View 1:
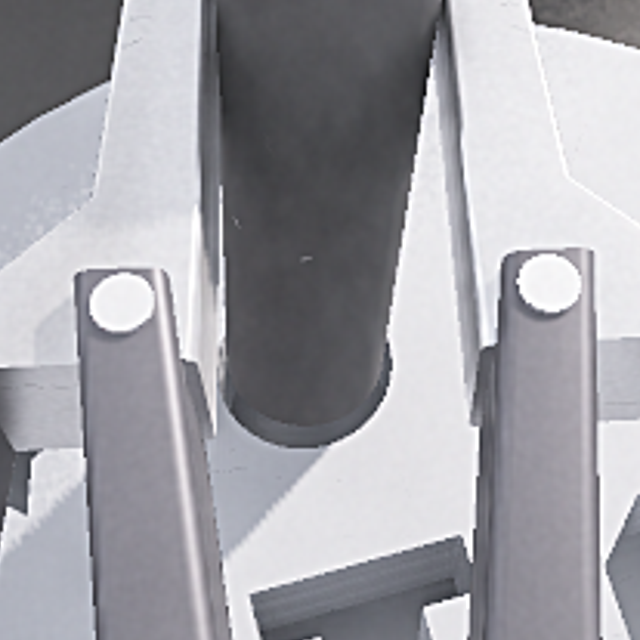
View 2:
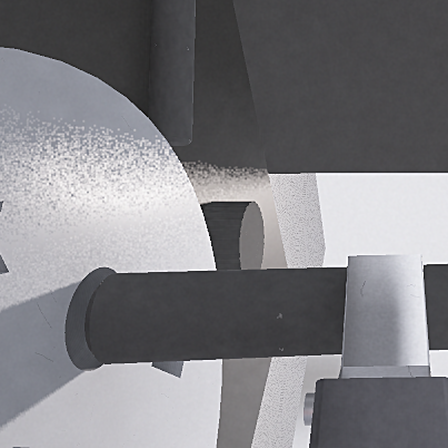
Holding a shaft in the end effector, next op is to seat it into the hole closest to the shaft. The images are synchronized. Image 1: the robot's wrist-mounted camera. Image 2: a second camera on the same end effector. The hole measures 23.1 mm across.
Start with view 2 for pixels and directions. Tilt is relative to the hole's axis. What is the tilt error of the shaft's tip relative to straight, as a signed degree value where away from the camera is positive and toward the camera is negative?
-6°

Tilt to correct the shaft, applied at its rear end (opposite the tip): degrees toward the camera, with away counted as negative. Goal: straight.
6°

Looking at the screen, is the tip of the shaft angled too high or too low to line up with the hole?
Too low

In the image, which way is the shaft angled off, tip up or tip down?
Tip down
